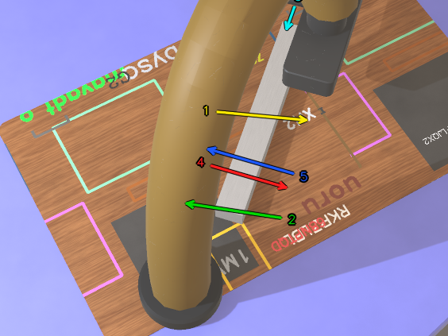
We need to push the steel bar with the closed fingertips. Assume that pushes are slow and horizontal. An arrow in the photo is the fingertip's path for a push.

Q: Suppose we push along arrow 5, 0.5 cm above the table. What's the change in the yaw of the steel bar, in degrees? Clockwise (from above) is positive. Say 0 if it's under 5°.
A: 28
